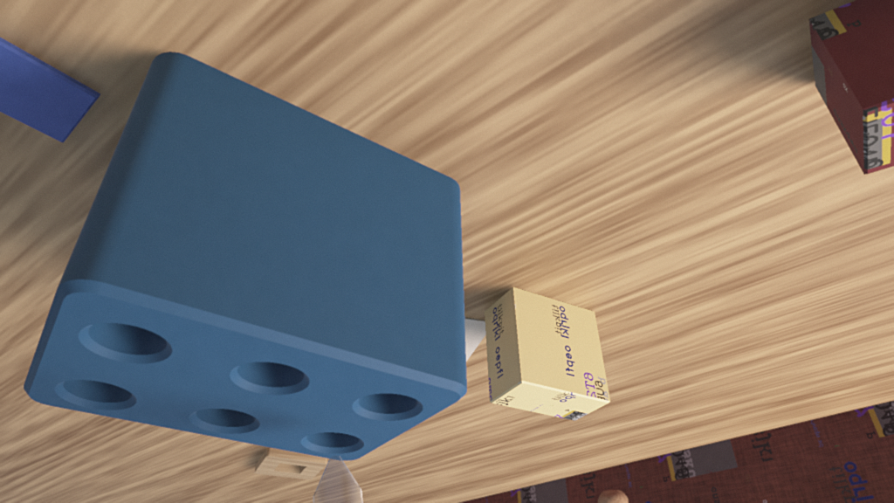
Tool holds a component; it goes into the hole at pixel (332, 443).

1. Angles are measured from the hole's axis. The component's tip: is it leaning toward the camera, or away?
away

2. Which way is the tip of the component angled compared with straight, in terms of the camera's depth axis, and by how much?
Away from the camera, 19°

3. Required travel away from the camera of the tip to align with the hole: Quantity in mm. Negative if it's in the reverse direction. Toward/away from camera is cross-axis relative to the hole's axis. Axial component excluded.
16.8

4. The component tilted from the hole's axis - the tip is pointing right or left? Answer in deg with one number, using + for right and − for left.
-8

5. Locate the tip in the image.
(335, 459)

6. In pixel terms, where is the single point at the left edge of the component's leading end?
(329, 459)

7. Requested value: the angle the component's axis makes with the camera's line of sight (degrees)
54°

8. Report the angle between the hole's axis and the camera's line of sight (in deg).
71°

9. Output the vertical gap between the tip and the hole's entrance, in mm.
9.9 mm

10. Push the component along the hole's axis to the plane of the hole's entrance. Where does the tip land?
(338, 422)

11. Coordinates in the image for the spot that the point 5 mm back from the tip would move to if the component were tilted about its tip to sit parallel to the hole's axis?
(333, 478)
